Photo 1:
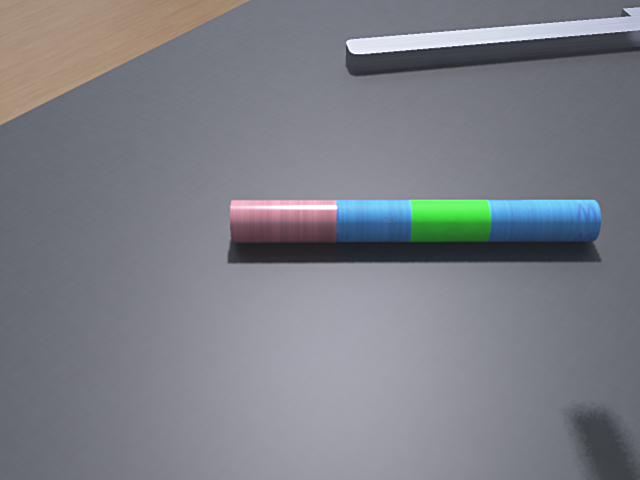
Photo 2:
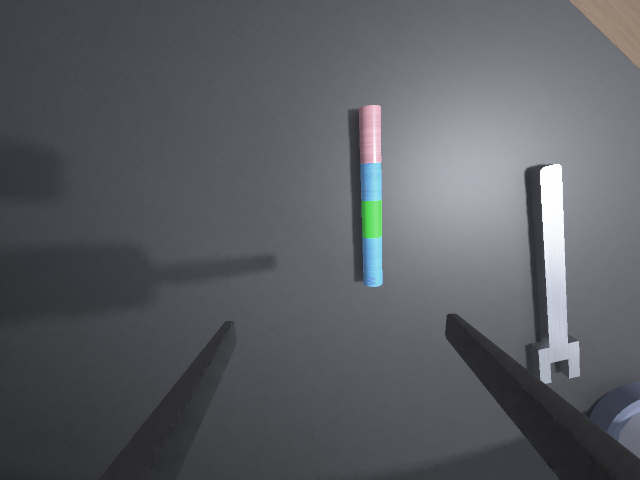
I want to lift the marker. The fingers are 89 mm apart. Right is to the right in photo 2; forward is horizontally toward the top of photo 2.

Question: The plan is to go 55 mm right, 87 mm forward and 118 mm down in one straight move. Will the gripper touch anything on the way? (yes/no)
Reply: no
